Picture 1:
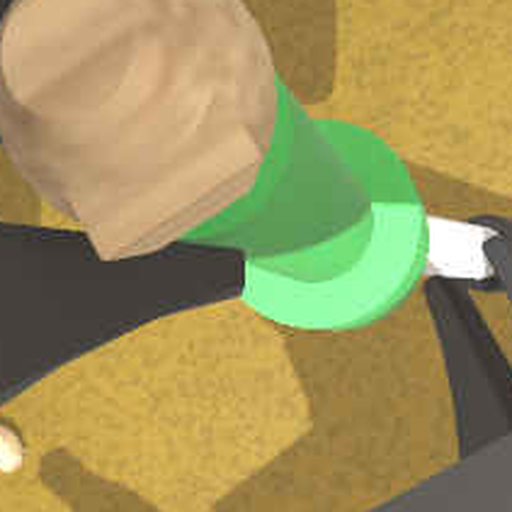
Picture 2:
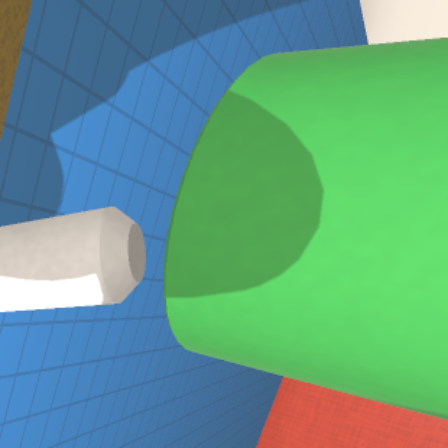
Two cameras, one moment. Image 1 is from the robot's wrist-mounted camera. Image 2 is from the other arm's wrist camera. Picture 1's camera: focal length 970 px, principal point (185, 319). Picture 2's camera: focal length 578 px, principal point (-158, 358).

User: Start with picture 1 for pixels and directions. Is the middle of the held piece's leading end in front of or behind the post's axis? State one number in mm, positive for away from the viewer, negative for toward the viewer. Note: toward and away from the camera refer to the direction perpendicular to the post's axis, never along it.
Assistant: 1.5
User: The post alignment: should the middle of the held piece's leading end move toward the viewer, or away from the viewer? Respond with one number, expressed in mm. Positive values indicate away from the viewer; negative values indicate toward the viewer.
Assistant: -1.5
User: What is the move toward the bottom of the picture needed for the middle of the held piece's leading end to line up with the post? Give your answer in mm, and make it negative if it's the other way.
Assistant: -0.9
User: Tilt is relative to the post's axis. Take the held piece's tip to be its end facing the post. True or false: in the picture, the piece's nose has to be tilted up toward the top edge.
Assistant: True
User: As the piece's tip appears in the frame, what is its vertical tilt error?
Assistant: Tip tilted down
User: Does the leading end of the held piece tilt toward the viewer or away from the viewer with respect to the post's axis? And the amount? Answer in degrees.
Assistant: Away, 19 degrees
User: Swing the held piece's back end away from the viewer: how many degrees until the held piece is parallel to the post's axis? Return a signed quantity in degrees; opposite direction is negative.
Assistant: 19
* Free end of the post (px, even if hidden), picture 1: (378, 238)
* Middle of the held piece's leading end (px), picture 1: (339, 241)
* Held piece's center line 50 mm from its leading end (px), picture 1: (220, 156)
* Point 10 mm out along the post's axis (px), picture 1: (335, 232)
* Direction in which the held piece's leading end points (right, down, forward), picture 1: [0.29, 0.02, 0.96]
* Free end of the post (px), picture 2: (137, 252)
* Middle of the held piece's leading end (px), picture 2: (237, 214)
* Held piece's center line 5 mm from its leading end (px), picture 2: (330, 222)
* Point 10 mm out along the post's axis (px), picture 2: (315, 230)
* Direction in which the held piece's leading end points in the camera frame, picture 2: [-0.59, -0.29, 0.75]
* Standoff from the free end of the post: 6.0 mm
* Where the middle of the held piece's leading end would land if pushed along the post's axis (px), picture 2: (138, 229)
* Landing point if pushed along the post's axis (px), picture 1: (364, 245)
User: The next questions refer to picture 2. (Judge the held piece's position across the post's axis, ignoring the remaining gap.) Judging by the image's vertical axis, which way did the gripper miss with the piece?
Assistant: Up
